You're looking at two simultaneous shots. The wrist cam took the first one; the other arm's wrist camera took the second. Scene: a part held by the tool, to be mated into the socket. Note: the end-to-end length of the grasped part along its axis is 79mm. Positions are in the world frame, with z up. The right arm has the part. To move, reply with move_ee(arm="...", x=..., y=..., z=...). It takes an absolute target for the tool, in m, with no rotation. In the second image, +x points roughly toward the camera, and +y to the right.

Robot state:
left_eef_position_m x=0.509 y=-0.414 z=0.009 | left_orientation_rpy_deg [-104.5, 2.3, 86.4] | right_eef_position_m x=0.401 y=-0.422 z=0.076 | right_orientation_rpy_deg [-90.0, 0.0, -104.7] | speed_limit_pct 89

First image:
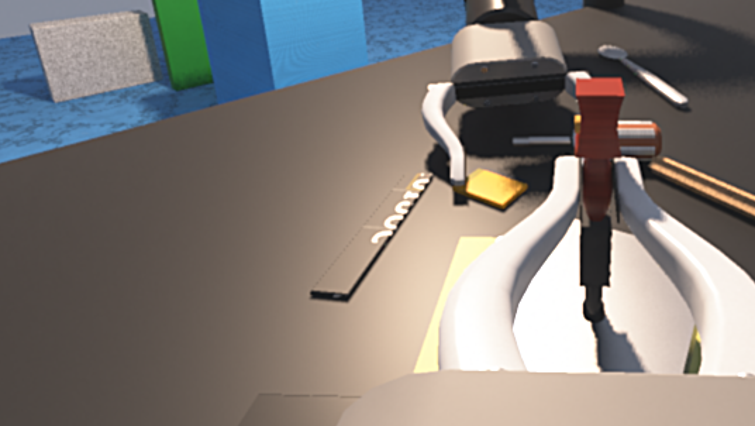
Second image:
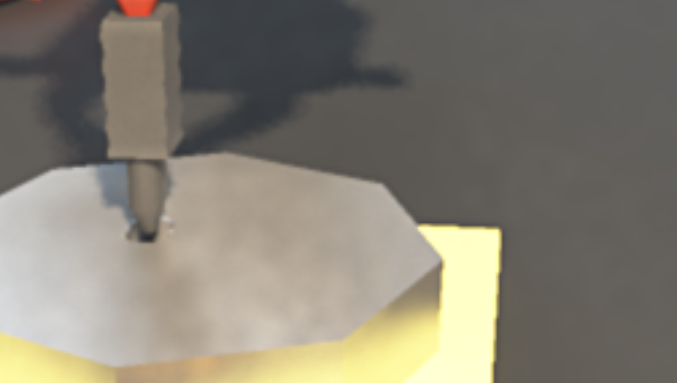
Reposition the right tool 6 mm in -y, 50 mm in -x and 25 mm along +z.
move_ee(arm="right", x=0.351, y=-0.428, z=0.101)
